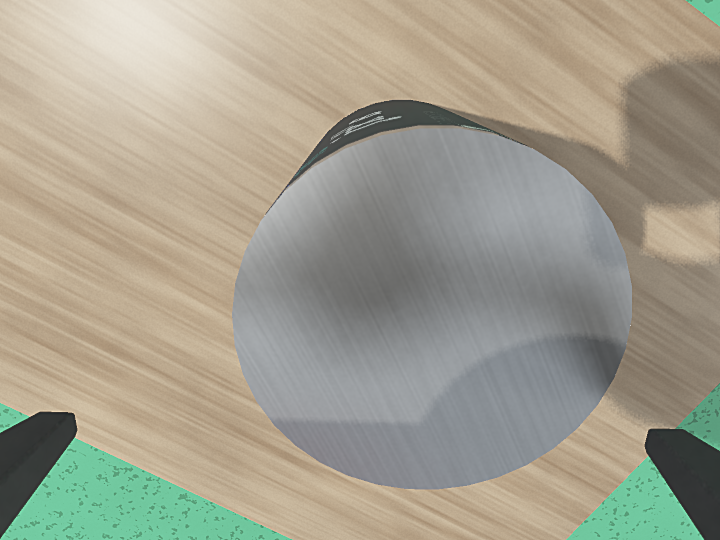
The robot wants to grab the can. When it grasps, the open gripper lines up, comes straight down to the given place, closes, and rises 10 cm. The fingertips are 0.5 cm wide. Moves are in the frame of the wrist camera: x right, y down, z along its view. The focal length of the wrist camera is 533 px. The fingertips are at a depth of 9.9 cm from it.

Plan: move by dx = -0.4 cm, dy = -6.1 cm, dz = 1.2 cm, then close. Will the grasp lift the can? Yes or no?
No

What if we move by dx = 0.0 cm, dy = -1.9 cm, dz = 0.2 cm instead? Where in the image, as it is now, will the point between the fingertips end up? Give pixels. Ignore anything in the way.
(360, 326)

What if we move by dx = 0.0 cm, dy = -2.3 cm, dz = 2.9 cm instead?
(360, 300)
